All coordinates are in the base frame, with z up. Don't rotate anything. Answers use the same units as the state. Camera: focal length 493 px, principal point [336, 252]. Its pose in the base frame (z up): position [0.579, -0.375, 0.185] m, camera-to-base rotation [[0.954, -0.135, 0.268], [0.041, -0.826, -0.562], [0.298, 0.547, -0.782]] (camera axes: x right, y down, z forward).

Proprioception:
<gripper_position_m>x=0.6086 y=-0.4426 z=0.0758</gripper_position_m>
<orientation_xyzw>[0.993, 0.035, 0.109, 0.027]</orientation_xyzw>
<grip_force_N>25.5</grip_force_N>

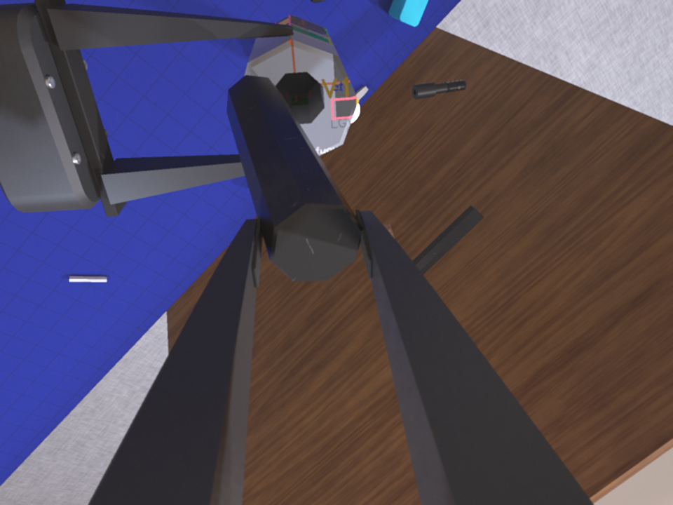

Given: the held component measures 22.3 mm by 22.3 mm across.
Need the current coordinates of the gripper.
x=0.6086 y=-0.4426 z=0.0758
